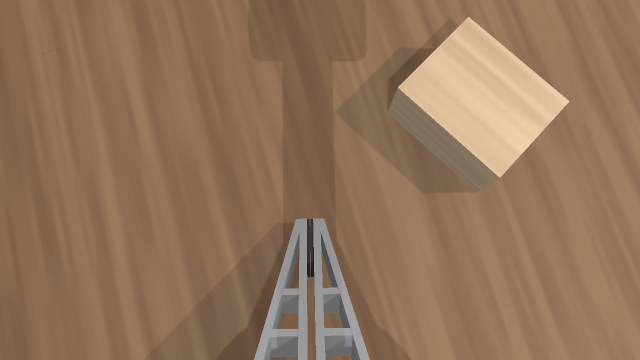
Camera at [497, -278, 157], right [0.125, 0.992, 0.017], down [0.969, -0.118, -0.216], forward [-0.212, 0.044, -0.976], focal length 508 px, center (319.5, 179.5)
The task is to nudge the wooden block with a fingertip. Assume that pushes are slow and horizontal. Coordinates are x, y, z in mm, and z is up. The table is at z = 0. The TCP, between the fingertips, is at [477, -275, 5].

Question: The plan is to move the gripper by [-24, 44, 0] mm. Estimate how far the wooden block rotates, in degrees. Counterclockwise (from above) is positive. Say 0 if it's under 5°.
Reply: 0

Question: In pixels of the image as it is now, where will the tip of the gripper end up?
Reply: [441, 132]

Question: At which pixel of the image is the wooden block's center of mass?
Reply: [472, 107]

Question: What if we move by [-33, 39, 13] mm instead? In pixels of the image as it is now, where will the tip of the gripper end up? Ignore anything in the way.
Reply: [428, 93]
